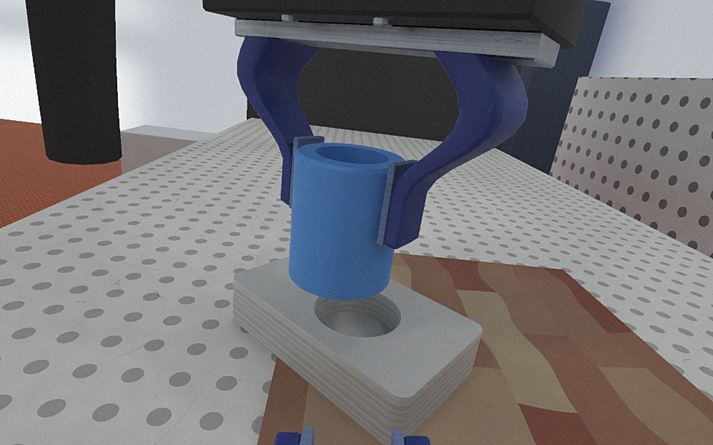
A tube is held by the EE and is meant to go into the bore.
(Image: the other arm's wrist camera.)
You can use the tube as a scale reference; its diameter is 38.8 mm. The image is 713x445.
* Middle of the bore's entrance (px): [357, 309]
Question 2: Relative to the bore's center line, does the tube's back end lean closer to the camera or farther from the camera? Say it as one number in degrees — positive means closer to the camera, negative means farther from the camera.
2
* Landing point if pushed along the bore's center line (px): [332, 328]
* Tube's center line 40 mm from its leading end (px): [350, 171]
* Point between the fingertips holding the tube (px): [344, 221]
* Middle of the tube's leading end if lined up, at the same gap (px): [365, 257]
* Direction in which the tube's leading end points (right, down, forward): [-0.11, 0.92, 0.37]
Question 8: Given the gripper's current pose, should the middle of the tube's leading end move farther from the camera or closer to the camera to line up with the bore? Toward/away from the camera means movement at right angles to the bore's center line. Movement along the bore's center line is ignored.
Farther
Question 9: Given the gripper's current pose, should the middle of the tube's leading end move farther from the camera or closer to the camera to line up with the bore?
Farther
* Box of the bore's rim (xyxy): [314, 287, 401, 337]
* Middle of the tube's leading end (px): [339, 271]
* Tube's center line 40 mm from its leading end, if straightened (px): [352, 170]
